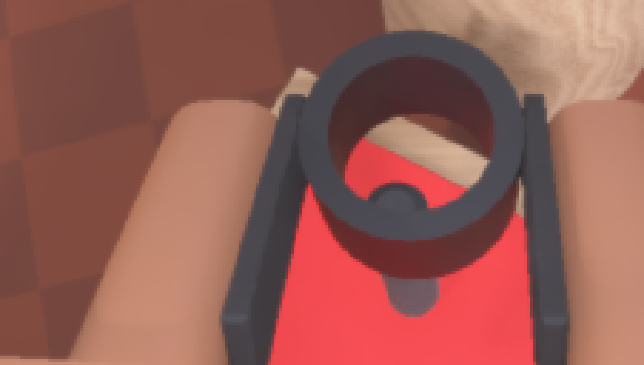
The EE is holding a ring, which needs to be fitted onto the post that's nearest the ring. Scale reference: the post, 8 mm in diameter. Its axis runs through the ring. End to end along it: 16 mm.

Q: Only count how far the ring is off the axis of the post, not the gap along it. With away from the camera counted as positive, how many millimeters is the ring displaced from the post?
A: 3 mm
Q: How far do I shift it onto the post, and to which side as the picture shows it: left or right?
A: 3 mm to the left
